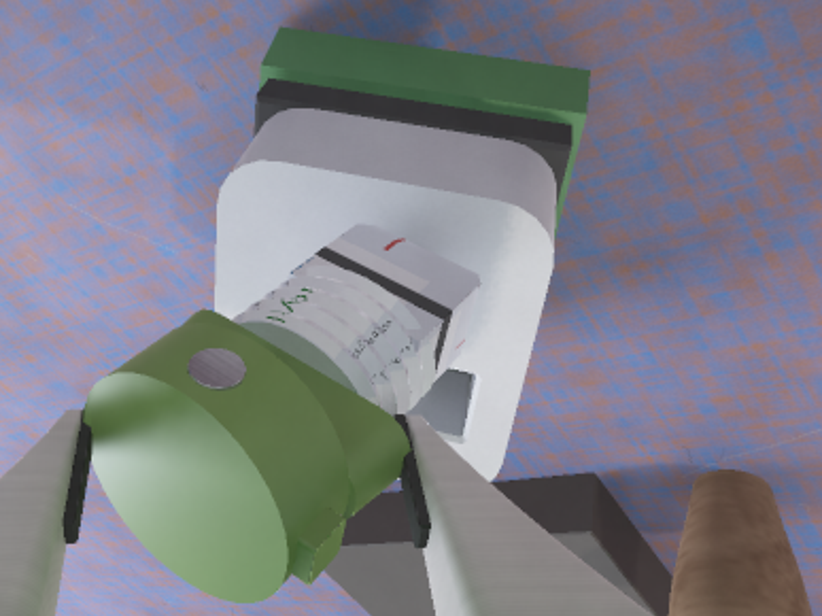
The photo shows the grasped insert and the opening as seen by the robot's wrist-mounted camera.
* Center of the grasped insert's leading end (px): (417, 280)
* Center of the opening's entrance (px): (405, 394)
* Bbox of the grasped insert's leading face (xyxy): [362, 224, 479, 336]
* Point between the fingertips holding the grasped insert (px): (244, 421)
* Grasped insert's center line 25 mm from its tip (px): (340, 347)
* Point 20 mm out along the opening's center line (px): (388, 464)
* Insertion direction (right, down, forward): [0.30, -0.49, 0.82]
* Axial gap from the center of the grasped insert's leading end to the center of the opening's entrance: 7 mm
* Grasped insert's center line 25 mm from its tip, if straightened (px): (395, 367)
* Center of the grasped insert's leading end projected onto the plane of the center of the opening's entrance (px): (423, 260)
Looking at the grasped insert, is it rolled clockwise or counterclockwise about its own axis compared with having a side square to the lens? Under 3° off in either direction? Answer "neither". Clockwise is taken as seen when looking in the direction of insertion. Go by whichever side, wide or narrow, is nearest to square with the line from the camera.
Counterclockwise
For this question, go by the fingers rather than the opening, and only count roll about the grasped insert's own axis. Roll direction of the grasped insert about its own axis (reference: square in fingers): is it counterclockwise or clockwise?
Clockwise
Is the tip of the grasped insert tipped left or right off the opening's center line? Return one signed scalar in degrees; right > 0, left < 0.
21
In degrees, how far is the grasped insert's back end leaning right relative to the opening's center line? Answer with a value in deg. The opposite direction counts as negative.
-21
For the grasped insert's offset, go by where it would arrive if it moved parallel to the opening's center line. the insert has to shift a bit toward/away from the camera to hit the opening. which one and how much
away, 32 mm
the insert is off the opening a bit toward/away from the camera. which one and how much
toward, 32 mm
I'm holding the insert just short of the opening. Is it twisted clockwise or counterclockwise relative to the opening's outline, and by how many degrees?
Clockwise, 3 degrees.
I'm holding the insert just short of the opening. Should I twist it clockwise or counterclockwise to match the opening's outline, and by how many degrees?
Counterclockwise, 3 degrees.
